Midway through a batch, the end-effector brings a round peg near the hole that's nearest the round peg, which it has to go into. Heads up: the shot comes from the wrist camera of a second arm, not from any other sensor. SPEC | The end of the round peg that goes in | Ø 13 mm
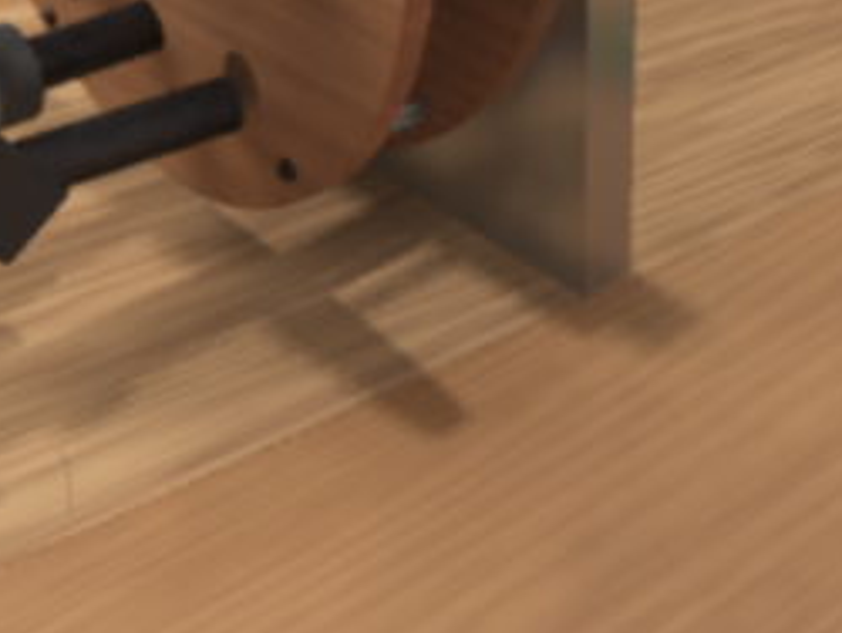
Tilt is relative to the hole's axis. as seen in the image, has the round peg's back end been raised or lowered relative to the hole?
it's been raised.
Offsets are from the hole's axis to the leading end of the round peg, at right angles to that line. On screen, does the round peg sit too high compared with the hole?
No
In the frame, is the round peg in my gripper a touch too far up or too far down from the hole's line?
down
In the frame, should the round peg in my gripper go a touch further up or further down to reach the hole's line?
up
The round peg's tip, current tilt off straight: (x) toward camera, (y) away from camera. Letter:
x
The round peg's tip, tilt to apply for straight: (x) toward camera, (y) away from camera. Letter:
y
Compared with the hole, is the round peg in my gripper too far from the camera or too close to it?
It's too far from the camera.
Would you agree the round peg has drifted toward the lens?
No
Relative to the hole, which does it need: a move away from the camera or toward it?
toward
